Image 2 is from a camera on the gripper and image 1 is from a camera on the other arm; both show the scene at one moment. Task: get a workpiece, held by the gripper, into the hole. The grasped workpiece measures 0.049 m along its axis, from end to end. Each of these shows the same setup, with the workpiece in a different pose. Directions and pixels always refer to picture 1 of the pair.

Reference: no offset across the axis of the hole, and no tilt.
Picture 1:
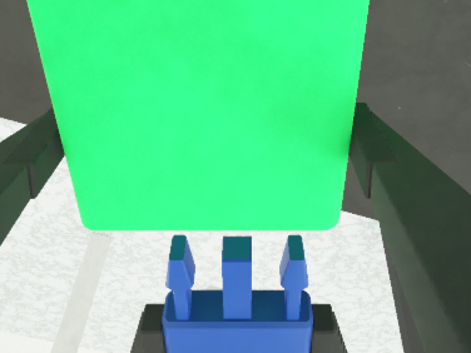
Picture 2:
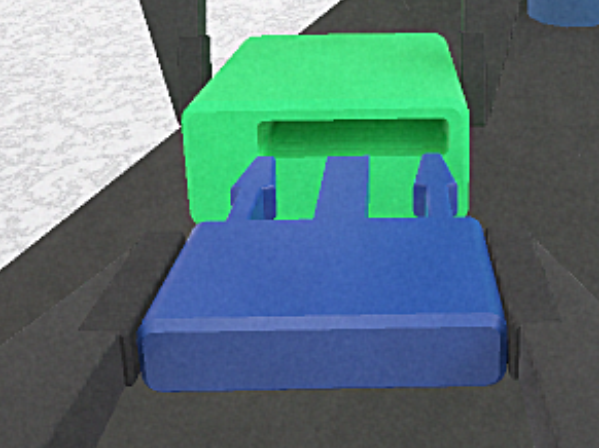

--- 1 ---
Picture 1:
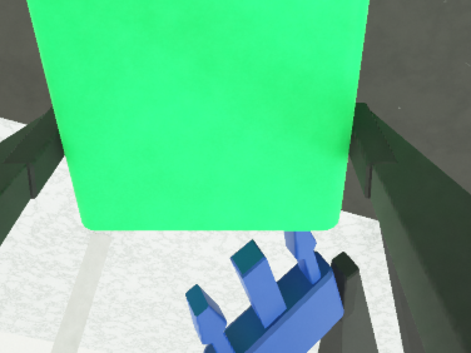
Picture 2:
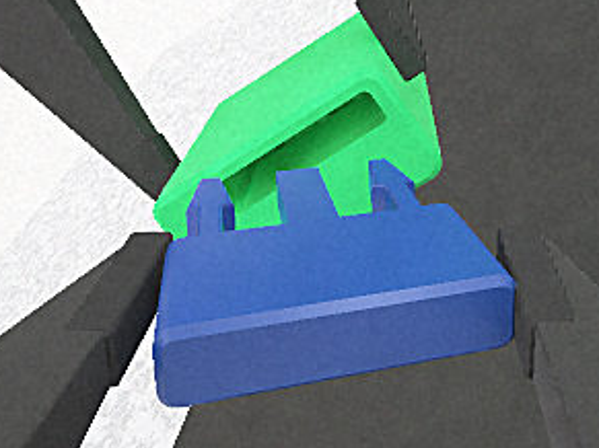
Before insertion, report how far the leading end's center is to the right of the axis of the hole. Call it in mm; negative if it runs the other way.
2.6
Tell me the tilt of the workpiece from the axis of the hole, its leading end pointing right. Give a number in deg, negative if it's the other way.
-14.2

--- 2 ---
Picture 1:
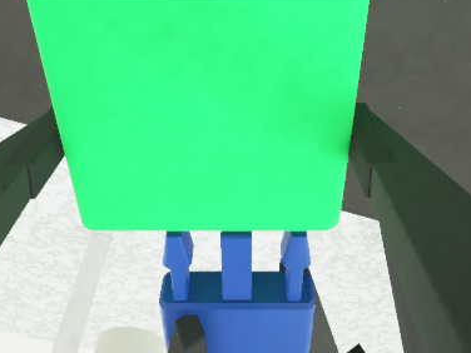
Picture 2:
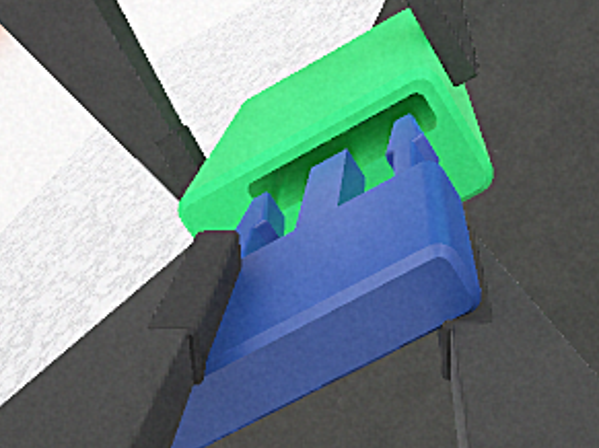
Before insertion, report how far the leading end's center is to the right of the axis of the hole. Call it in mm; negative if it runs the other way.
0.0
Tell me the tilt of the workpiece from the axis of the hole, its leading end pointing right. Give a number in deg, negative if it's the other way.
0.0

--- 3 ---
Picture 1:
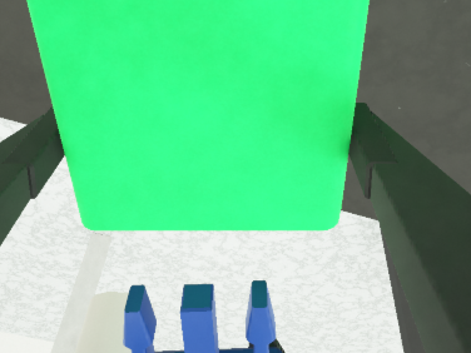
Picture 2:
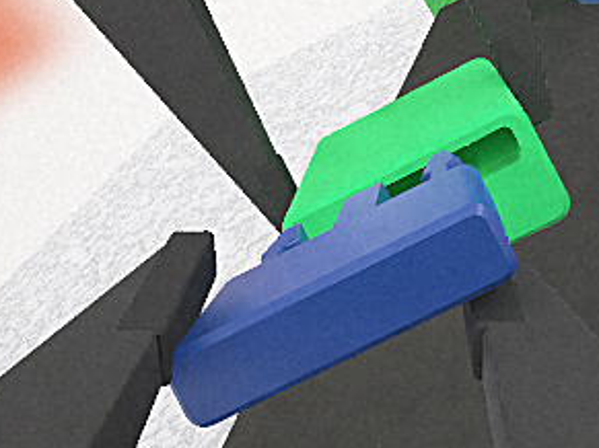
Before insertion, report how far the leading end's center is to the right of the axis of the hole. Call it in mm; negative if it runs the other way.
-10.1
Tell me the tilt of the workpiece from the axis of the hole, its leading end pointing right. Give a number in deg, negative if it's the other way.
-1.1

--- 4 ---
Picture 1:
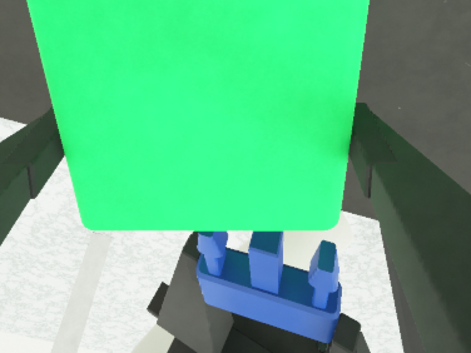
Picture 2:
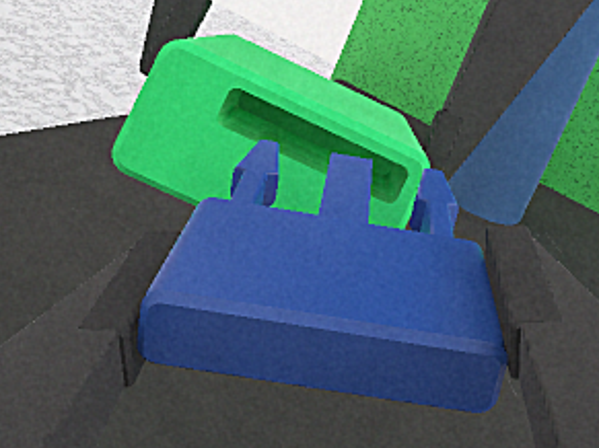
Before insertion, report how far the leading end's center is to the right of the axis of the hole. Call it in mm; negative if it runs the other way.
7.2
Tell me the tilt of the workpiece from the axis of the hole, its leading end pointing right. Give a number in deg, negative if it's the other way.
-2.1

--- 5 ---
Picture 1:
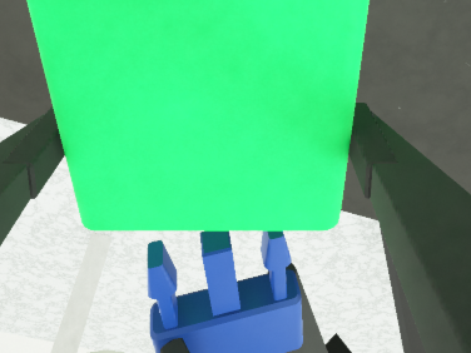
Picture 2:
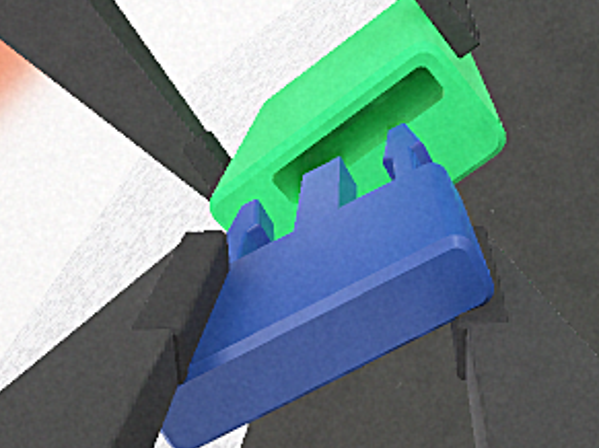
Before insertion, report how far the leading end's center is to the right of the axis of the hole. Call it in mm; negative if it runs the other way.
-5.2
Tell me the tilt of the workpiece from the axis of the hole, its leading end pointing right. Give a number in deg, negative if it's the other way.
-4.3
